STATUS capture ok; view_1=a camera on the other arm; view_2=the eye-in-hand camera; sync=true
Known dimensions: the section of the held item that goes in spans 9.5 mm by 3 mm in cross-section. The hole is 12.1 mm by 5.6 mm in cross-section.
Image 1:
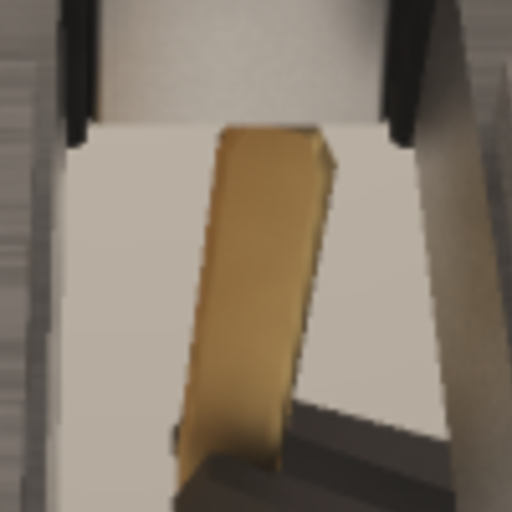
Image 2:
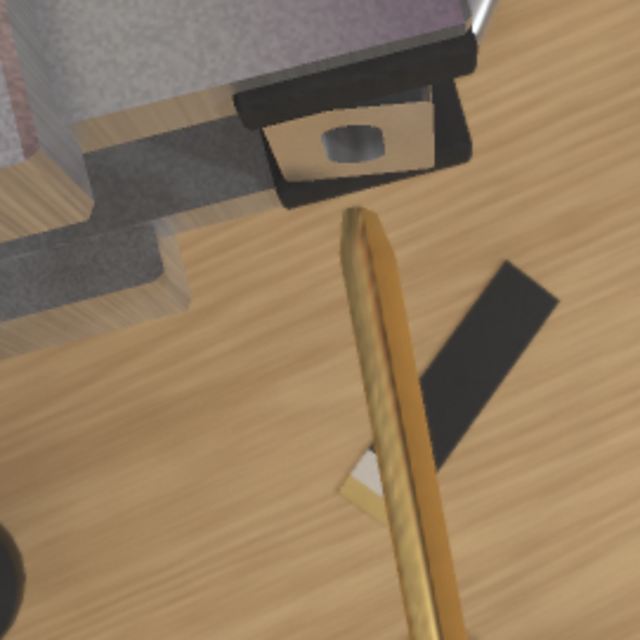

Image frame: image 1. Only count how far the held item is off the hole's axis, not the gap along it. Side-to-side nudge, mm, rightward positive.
-3.9 mm
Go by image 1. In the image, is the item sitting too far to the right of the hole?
Yes
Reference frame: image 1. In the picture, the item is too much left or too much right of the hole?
Too much right
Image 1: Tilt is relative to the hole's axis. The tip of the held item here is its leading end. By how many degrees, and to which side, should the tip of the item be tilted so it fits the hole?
3° to the left
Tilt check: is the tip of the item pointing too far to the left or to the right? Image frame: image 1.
right
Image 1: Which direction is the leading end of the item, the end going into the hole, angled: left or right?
right
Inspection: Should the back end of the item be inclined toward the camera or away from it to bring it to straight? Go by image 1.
The back end should be inclined 4° toward the camera.
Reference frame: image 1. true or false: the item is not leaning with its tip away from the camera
true
